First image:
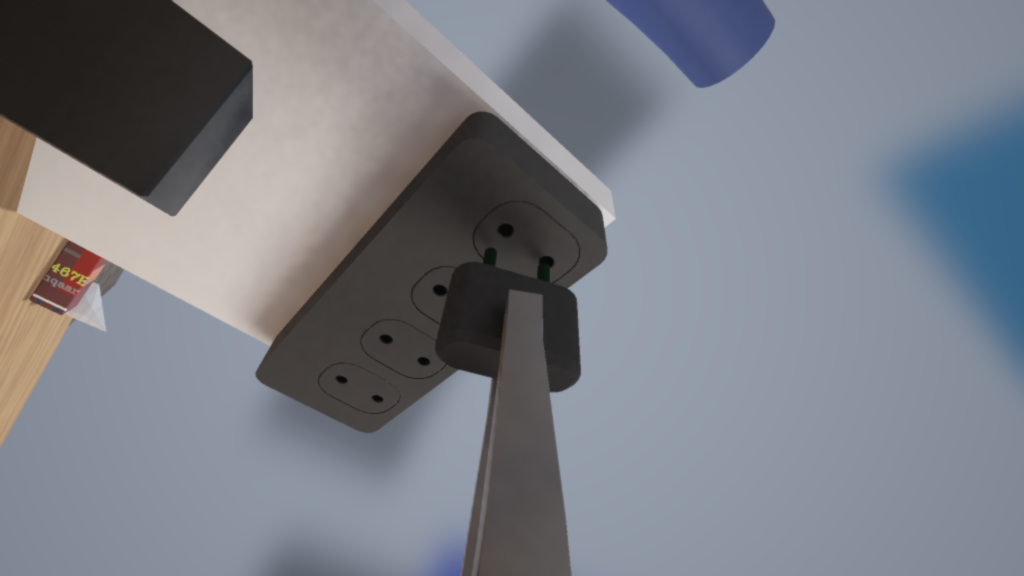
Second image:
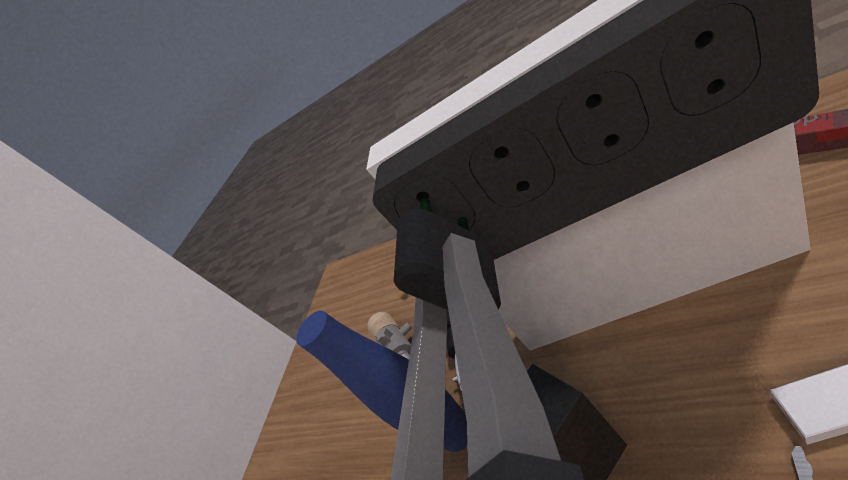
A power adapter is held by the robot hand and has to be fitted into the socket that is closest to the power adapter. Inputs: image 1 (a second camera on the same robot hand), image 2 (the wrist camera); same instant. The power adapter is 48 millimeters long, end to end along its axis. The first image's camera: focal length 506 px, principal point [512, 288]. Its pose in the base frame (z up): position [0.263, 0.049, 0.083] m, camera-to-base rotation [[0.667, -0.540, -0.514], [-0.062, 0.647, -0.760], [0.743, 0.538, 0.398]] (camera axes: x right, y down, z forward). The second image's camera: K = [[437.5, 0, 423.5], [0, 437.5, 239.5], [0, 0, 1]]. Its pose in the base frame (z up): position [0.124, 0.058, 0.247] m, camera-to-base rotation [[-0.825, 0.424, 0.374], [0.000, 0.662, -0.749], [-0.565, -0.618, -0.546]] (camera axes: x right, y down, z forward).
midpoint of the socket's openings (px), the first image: [526, 247]
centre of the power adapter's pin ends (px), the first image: [517, 259]
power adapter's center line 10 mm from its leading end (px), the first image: [516, 278]
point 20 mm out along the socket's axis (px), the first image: [523, 284]
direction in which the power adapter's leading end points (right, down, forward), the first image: [0.06, -0.65, 0.76]
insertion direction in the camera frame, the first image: [0.06, -0.65, 0.76]
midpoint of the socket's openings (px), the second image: [435, 211]
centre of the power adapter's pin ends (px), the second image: [444, 211]
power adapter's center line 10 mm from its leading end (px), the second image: [444, 226]
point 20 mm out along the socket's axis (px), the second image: [436, 242]
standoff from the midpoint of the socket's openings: 2.8 mm
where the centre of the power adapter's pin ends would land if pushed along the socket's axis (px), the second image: [443, 207]
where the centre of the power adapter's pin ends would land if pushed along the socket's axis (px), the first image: [518, 254]
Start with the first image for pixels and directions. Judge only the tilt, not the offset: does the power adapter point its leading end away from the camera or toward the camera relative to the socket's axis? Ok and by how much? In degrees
0°
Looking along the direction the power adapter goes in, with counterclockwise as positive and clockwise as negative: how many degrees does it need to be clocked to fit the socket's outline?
-24°
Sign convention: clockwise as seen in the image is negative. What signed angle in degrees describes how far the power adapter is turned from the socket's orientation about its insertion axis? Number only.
24
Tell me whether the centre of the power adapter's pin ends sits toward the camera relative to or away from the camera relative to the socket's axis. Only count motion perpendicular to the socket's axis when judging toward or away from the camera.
away
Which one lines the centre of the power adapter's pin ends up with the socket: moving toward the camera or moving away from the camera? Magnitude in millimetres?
3.5 mm toward
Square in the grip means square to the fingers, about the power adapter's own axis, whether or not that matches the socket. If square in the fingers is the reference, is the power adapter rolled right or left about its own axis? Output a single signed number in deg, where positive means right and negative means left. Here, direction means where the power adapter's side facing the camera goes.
+8
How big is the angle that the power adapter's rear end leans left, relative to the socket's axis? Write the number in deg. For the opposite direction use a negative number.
0
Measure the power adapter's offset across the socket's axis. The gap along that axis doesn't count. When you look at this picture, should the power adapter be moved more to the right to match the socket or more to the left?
right
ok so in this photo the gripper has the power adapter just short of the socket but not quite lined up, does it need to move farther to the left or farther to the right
farther to the right
